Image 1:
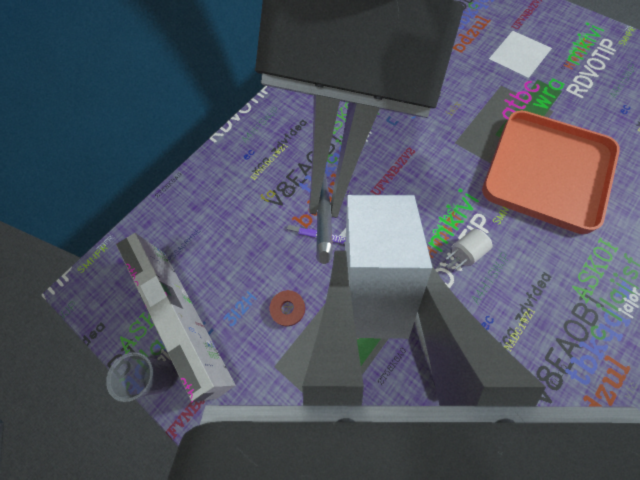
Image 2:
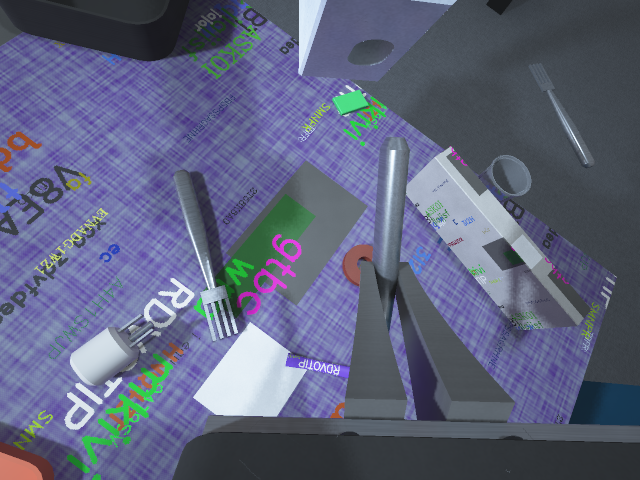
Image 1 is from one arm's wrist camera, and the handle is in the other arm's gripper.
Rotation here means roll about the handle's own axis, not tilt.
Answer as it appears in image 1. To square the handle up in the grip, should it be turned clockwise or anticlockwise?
Clockwise

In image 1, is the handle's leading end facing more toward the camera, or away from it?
Toward

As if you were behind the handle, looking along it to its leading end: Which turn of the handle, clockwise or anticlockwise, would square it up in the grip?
Anticlockwise

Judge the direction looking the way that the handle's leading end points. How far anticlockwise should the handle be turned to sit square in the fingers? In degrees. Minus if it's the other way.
9

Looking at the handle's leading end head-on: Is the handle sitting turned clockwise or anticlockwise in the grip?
Anticlockwise
